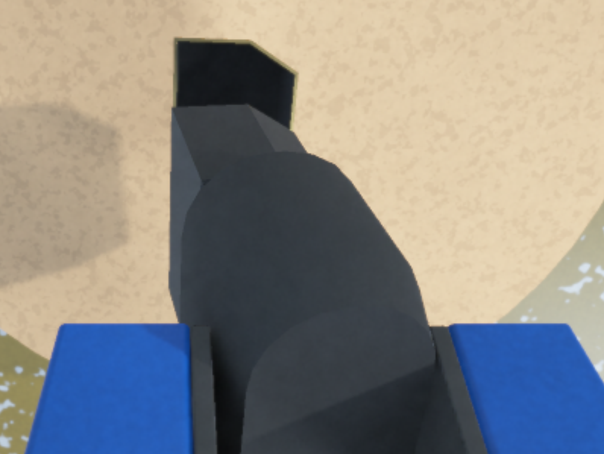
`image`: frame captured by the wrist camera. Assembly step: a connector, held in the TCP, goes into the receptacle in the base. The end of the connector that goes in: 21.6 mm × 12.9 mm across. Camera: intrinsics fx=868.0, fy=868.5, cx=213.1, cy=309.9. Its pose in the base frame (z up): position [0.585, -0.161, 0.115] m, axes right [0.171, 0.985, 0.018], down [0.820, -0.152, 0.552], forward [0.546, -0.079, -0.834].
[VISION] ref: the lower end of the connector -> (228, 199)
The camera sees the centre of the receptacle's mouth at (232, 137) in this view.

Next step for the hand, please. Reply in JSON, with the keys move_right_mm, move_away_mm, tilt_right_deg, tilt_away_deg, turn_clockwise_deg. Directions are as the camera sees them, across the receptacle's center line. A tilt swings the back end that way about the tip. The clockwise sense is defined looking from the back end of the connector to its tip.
{"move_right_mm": 1.0, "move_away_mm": -2.0, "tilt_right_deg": -10, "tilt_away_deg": -4, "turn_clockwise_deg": 0}
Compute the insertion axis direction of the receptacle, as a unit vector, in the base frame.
[0.00, 0.00, -1.00]
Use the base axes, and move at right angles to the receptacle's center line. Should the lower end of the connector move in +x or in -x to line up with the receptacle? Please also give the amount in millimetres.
-x, 1.9 mm
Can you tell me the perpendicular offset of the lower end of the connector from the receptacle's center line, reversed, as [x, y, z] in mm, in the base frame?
[-1.9, 1.2, 0.0]
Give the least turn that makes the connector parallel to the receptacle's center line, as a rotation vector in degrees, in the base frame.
[10, -4, 0]
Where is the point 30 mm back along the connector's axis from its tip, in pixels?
(309, 379)
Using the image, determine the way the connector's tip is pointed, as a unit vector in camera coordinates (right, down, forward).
[-0.20, -0.58, 0.79]
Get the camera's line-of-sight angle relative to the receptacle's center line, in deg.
22 deg
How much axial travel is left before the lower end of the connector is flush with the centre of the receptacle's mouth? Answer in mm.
12.2 mm
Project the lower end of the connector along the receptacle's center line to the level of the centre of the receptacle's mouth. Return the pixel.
(225, 153)
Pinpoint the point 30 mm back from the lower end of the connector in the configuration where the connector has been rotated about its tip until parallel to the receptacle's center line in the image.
(241, 370)
